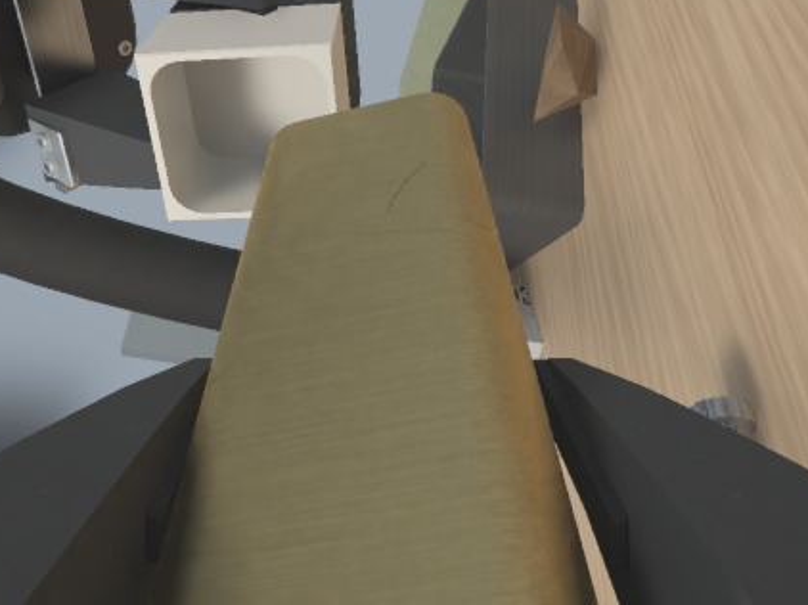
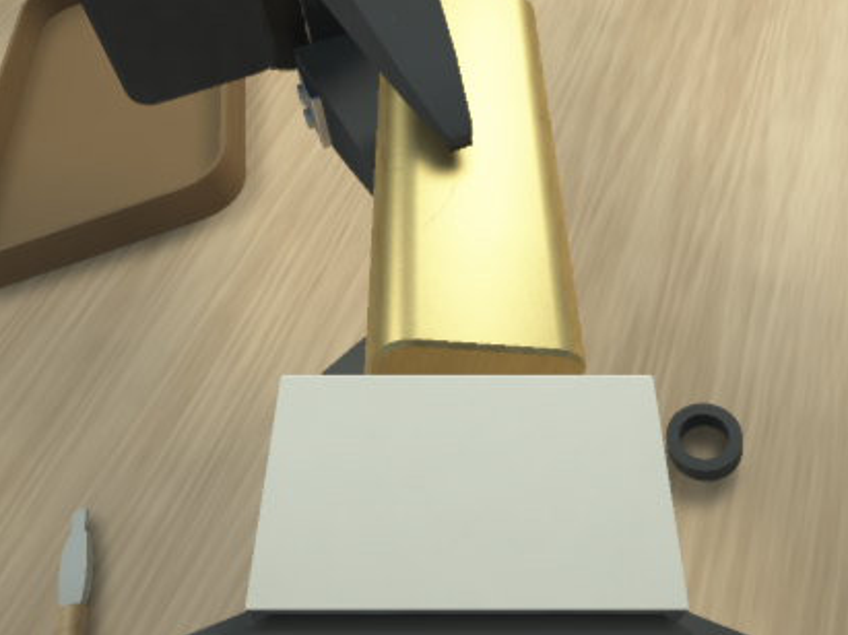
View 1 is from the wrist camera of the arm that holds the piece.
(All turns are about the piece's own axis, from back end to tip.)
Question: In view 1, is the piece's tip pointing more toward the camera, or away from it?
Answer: away

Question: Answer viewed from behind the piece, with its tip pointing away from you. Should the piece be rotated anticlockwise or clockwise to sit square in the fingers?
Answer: clockwise

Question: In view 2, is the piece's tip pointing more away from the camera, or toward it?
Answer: toward

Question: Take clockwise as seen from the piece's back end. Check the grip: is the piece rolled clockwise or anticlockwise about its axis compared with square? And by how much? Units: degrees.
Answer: 13° anticlockwise
